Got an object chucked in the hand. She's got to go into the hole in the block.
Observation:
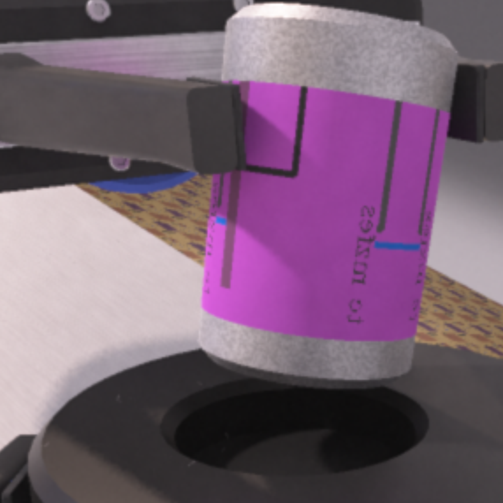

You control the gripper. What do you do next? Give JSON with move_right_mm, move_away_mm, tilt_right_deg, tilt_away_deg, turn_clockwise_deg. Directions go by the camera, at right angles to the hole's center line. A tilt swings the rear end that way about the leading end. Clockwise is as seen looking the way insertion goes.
{"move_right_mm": -1.5, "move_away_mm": -8.4, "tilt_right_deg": -7, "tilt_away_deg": -6, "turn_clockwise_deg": 0}
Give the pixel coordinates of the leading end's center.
(304, 363)
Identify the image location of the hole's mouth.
(295, 418)
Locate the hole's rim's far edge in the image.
(295, 378)
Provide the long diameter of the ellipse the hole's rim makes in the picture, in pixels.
243 px
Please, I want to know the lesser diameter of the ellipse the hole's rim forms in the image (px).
91 px
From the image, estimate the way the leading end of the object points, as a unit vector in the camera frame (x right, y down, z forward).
[-0.13, 0.96, 0.26]
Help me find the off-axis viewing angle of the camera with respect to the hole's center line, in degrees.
68°
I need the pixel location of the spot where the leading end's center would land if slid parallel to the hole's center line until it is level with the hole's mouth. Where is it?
(304, 399)
